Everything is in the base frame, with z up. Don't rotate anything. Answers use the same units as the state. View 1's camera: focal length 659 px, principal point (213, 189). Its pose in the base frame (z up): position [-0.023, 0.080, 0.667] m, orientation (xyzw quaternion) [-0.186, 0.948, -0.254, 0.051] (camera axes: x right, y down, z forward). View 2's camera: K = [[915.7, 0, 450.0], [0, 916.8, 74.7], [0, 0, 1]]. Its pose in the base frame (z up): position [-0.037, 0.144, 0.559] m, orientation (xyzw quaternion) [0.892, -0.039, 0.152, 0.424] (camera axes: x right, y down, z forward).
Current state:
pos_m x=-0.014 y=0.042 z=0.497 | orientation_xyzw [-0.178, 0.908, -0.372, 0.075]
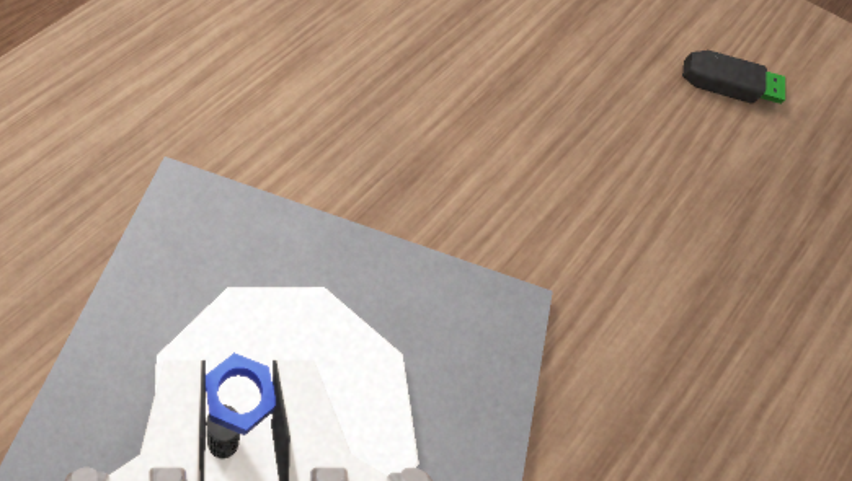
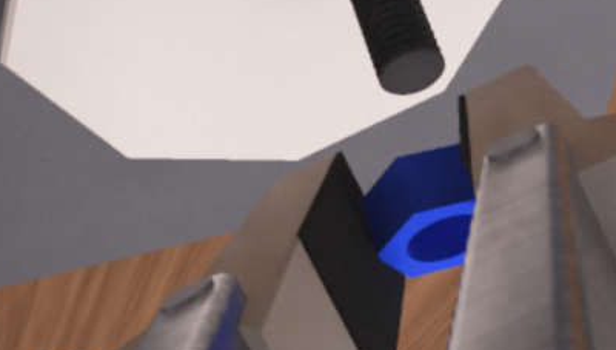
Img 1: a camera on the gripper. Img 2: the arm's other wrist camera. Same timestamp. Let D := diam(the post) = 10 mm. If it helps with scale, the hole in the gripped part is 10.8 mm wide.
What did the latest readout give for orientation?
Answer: [-0.178, 0.908, -0.372, 0.075]
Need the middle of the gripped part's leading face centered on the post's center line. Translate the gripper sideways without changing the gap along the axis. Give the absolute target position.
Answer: x=-0.012 y=0.046 z=0.497
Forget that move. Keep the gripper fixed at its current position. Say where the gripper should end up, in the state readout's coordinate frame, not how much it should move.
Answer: x=-0.014 y=0.042 z=0.497
